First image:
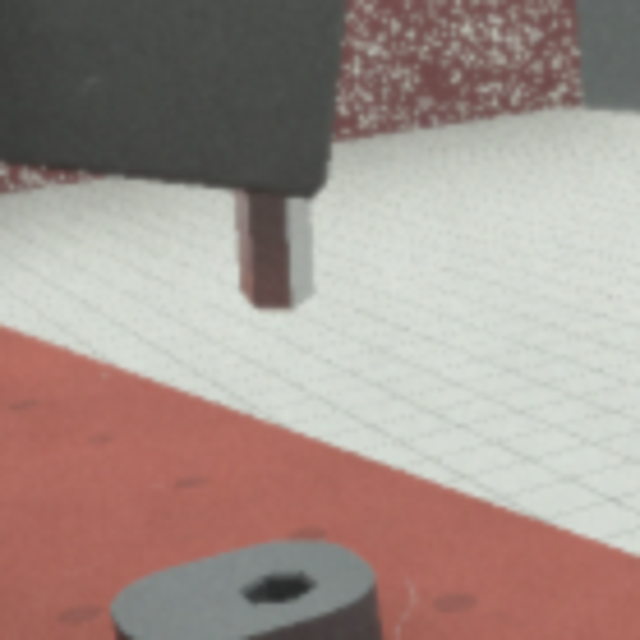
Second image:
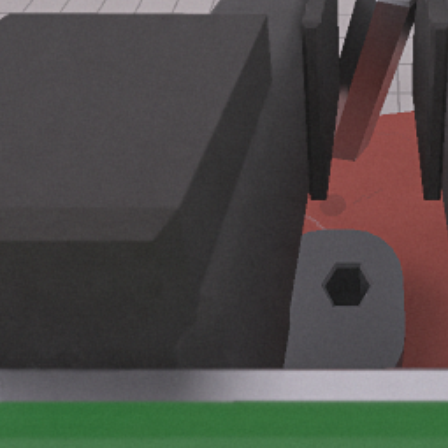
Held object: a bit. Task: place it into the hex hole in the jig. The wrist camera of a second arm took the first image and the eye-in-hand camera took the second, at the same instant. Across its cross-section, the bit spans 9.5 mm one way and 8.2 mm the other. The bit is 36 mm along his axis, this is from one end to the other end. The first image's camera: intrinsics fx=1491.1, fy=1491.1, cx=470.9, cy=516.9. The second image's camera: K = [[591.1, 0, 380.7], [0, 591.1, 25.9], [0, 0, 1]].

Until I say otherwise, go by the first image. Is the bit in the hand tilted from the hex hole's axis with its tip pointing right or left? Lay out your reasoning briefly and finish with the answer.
Tip at [277, 298]
10 mm back along its center line: [273, 224]
If it were straight, that would be at [266, 219]
The difference has a component of 6.0 px right
At about 8.09 px/mm, that's 6.0 / 8.09 = 0.7 mm
Its upper end leans asin(0.7 / 10) = 4° that way, so its tip points left
Answer: left

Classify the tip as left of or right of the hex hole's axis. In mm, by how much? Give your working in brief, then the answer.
Tip at [277, 298], hex hole at [277, 587]
Gap along the axis ≈ 38.8 mm
Pushed straight in, it lands at [316, 576]
Its miss has a component of 39.9 px right
Scale that way ≈ 7.41 px/mm
Offset = 39.9 / 7.41 = 5.4 mm
Answer: right, 5.4 mm

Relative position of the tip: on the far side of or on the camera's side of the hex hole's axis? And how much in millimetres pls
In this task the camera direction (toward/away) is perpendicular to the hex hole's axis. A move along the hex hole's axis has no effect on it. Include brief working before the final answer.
The first image: tip at [277, 298], hex hole at [277, 587]
The second image: tip at [342, 143], hex hole at [347, 284]
Let g be the gap along the axis, d the offset away from the first image's camera, and s the offset to the right in the first image
s ≈ 5.4 mm
In the first image it looks 36.5 mm out along the axis: 0.92 g + 0.39 d - 0.01 s = 36.5
In the second image it looks 0.4 mm across the axis (right is positive): -0.91 d + 0.41 s = 0.4
Solving: g = 38.9 mm, d = 2.0 mm
Answer: far side, 2.0 mm

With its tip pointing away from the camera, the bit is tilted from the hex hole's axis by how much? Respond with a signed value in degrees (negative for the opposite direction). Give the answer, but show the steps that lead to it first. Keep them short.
If it were straight, the bit would be seen about 78° from end-on
It's seen about 65° from end-on
Its upper end leans 78 - 65 = 13° towards the camera, so its tip points away from the camera
Answer: +13

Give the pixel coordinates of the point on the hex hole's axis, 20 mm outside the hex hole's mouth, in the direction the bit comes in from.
[256, 447]

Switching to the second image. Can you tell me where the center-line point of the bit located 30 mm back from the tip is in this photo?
[383, 15]

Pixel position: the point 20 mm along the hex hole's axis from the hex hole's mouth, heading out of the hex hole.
[344, 230]

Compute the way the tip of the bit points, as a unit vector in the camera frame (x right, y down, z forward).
[-0.25, 0.76, 0.60]

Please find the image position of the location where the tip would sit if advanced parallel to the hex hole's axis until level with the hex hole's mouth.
[347, 259]

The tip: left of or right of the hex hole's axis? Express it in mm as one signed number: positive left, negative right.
-0.4
